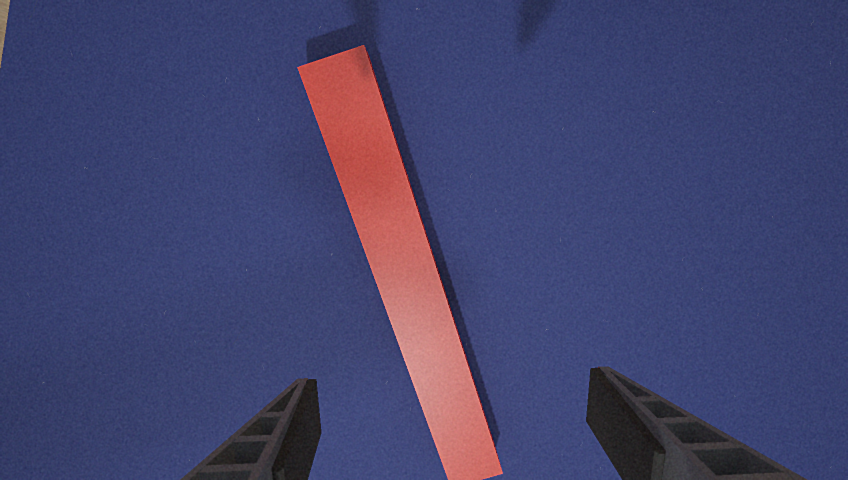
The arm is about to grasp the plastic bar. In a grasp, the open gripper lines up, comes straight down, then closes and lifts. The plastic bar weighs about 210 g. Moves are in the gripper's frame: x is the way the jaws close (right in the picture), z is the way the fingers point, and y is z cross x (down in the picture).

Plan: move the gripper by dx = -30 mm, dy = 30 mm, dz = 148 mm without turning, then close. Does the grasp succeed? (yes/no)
no

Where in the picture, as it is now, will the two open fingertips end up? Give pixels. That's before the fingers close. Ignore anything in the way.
(322, 298) and (435, 294)
